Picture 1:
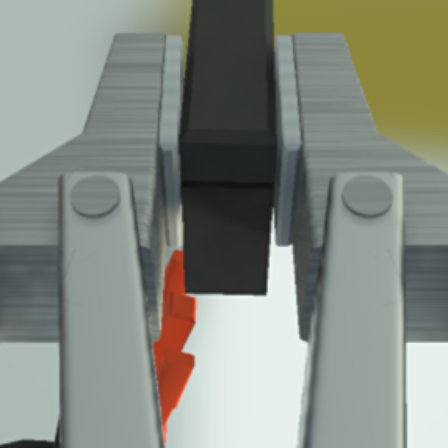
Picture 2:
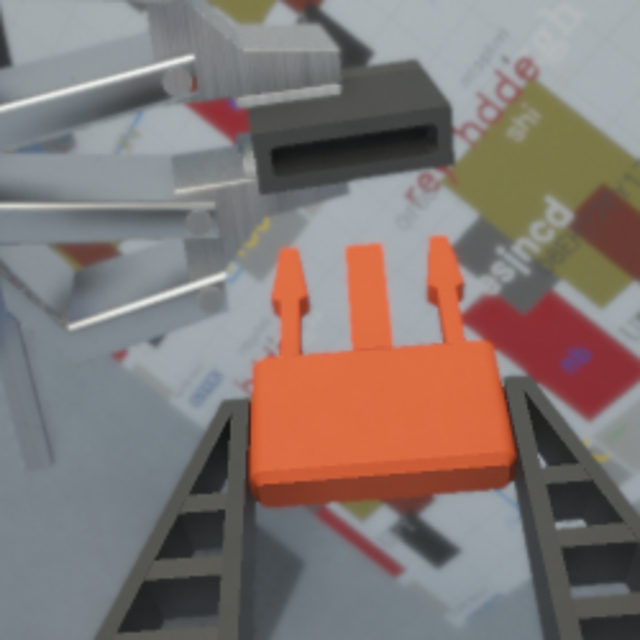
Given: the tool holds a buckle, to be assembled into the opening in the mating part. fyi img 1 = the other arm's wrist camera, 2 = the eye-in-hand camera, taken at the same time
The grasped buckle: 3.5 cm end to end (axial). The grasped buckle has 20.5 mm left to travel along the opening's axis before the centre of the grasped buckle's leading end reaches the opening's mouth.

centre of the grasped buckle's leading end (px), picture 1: (183,304)
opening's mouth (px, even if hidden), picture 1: (228,201)
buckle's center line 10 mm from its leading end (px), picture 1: (164,345)
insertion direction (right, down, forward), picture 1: [0.00, -0.74, -0.68]
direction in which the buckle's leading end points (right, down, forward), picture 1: [0.33, -0.77, -0.55]
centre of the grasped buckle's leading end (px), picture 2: (364,252)
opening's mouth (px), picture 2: (355,150)
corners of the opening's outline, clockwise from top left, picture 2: (269,147), (437,122), (439,153), (273,178)
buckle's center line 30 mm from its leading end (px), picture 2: (380,447)
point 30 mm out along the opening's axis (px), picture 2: (391,238)
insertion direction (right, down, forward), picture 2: [-0.14, -0.39, 0.91]
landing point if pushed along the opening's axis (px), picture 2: (343,191)
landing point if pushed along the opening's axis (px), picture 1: (179,214)
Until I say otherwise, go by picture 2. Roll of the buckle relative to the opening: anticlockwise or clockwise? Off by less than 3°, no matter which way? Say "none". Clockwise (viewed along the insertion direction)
none
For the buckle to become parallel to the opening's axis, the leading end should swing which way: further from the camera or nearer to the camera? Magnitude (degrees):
further, 17°
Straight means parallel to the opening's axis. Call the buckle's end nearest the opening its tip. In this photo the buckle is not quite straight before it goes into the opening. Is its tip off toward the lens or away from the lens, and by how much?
Toward the lens, 17°
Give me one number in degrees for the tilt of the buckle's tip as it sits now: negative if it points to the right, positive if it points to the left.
-11°
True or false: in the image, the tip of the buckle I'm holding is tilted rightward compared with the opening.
True
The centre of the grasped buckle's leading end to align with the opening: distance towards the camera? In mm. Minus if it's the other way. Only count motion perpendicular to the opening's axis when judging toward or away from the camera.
5.9
